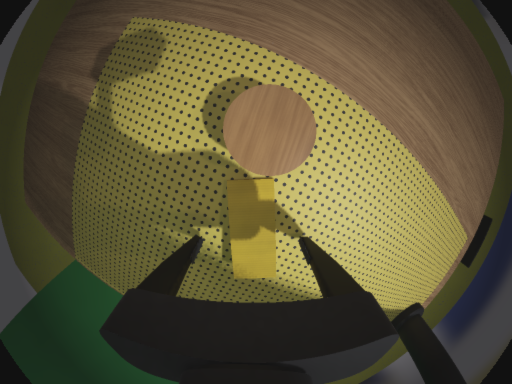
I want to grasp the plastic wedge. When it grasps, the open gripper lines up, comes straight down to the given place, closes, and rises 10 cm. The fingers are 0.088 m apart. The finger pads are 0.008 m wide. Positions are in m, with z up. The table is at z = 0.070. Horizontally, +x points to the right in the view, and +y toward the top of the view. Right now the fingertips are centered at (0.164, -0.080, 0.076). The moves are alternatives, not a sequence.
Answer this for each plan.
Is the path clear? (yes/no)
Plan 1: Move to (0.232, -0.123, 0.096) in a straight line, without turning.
no
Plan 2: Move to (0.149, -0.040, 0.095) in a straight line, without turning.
yes
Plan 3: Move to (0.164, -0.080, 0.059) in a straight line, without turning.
no
